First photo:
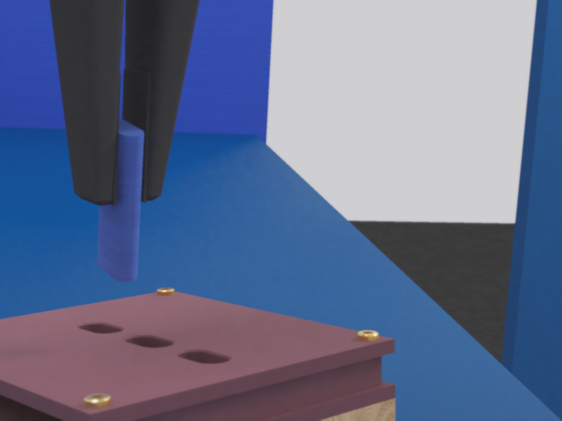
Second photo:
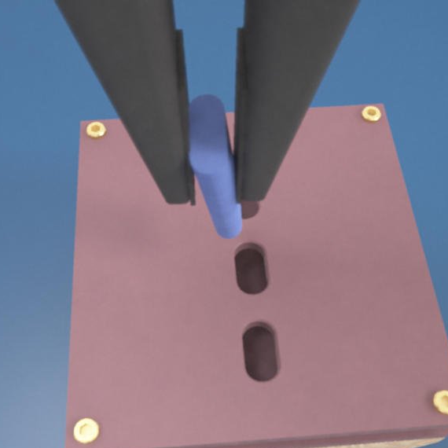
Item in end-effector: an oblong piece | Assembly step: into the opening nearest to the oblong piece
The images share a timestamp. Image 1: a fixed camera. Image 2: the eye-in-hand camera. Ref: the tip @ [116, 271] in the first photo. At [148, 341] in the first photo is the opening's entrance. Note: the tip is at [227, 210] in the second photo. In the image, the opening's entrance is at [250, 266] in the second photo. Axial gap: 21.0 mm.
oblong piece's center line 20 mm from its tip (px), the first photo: [119, 207]
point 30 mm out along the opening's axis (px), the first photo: [145, 239]
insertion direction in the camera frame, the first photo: [0.02, 0.99, 0.12]
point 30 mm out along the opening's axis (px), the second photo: [255, 205]
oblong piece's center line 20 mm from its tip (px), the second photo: [220, 182]
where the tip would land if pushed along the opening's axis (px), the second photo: [227, 252]
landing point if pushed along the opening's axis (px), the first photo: [119, 341]

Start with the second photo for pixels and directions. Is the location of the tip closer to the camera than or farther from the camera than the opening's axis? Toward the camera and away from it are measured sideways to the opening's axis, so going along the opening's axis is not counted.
farther

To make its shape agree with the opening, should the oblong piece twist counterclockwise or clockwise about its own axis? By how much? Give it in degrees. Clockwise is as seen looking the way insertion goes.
2° counterclockwise

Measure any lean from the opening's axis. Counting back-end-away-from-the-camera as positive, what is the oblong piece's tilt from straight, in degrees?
-17 degrees

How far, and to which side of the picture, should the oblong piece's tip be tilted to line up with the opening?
4° to the left

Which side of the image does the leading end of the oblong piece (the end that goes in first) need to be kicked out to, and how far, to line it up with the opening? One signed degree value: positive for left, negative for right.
4°

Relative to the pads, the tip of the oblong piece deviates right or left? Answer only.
right
